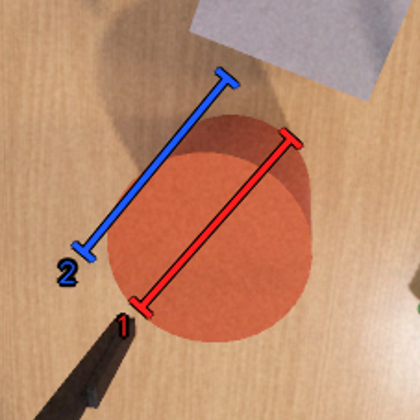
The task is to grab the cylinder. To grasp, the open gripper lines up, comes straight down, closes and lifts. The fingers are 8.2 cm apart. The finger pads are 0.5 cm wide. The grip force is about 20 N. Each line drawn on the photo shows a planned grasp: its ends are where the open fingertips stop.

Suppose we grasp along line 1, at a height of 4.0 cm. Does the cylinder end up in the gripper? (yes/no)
yes
